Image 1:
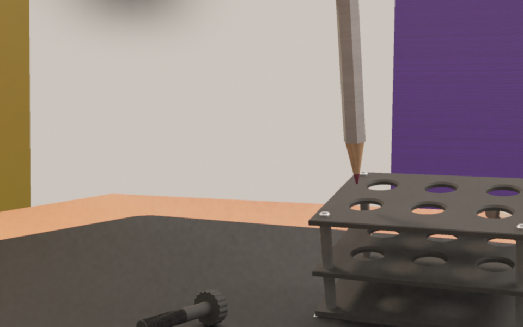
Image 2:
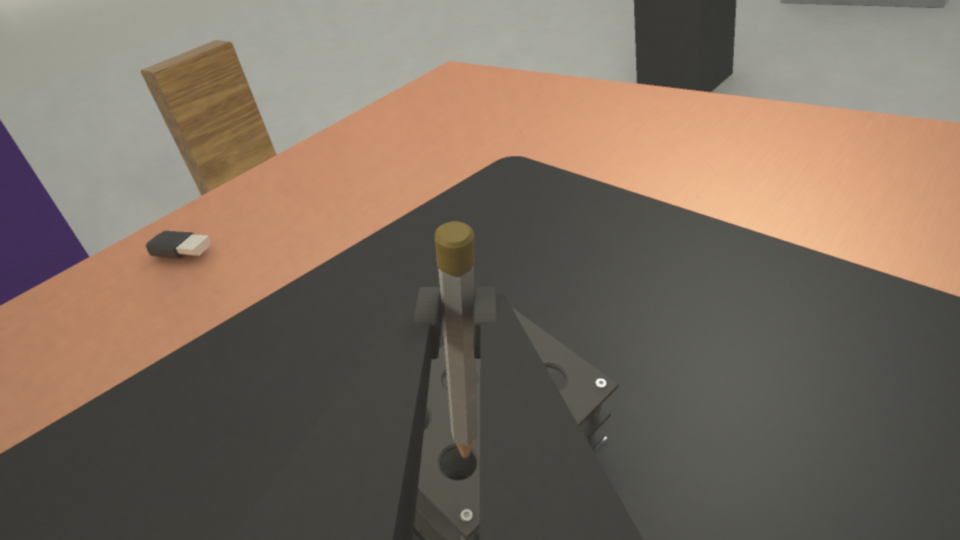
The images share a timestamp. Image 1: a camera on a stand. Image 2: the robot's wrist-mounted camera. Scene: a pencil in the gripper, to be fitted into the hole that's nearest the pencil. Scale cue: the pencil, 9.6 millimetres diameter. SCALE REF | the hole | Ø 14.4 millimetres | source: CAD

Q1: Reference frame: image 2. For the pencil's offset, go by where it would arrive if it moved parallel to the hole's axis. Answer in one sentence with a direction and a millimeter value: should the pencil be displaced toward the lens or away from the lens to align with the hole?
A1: It should be displaced 5 mm away from the lens.

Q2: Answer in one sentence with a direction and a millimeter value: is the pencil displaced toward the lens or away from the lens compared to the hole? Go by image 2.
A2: It is displaced 5 mm toward the lens.

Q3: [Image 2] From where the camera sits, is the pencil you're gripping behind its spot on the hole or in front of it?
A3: In front

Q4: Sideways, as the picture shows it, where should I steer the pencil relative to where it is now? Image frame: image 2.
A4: Further left

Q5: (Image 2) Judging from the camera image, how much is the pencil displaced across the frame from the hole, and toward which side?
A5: 3 mm toward the right
